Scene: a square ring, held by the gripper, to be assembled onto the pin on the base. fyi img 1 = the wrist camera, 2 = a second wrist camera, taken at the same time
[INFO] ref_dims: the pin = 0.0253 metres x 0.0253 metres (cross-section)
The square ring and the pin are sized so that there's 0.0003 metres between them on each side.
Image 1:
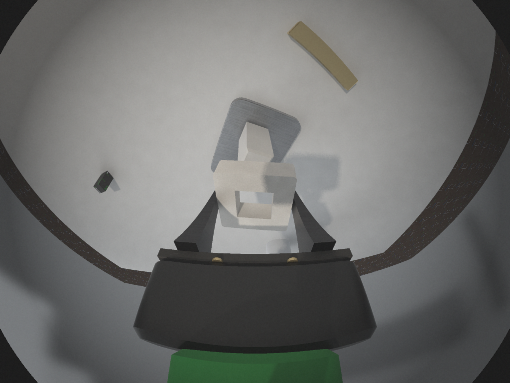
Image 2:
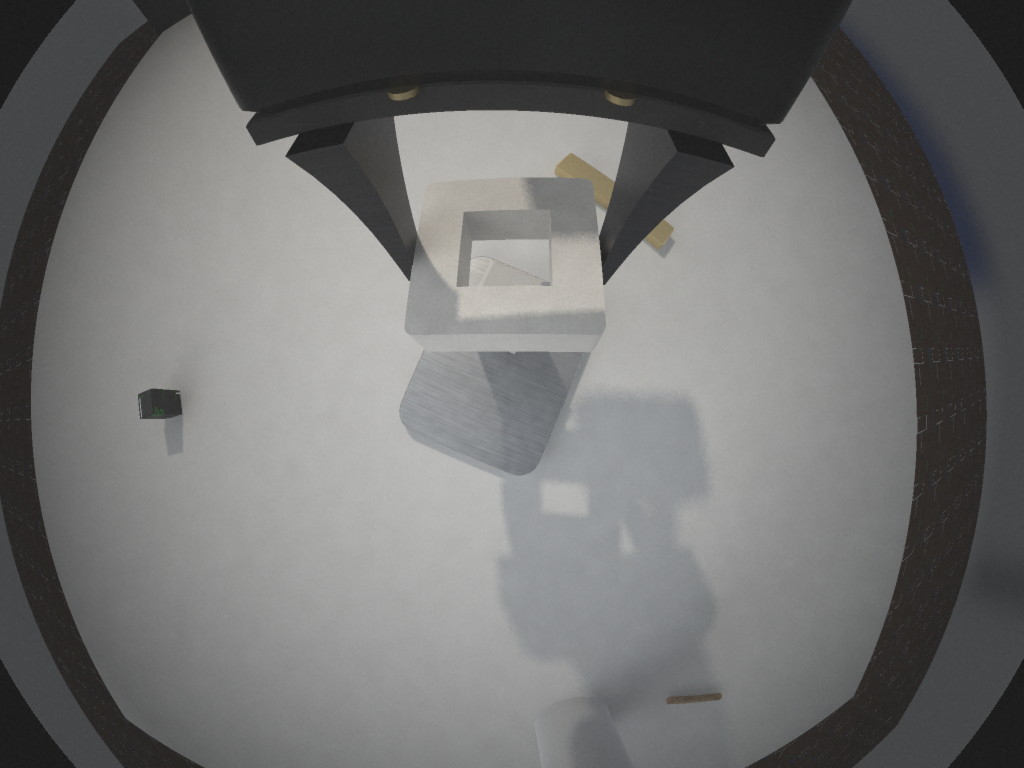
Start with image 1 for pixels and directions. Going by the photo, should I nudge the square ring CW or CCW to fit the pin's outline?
Nudge it 22° CW.
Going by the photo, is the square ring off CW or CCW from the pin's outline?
It's off 22° CCW.
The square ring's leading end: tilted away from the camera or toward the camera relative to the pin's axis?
away
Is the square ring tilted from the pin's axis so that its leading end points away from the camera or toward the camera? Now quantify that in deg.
8 deg away
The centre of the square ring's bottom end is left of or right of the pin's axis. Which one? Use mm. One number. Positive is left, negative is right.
1
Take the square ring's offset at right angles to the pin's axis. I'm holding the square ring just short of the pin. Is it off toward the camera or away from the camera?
It's off away from the camera.
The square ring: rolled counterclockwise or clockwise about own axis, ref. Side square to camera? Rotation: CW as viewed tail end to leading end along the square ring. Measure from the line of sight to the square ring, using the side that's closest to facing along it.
counterclockwise
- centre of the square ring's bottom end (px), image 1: (255, 191)
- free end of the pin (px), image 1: (255, 164)
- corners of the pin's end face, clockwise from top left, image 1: (248, 151), (271, 158), (261, 175), (240, 169)
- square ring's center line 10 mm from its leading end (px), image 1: (254, 199)
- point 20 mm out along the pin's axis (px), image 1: (256, 179)
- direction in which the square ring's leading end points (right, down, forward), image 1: [0.09, -0.64, 0.77]
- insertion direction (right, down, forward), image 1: [-0.04, -0.73, 0.68]
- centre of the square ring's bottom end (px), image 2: (509, 272)
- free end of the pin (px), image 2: (507, 294)
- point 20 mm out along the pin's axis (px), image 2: (510, 277)
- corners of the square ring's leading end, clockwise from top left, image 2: (438, 212), (586, 209), (596, 352), (421, 352)
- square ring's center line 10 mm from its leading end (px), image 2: (507, 256)
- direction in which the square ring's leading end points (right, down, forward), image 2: [0.06, 0.19, 0.98]
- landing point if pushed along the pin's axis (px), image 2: (505, 299)
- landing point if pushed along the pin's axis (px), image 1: (254, 166)
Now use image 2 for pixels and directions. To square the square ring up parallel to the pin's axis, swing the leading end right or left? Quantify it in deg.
8 deg left
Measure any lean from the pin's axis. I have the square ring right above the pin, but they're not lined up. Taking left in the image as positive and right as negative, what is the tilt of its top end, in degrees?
8°
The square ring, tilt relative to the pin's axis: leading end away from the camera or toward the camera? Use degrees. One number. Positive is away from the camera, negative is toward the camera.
-6
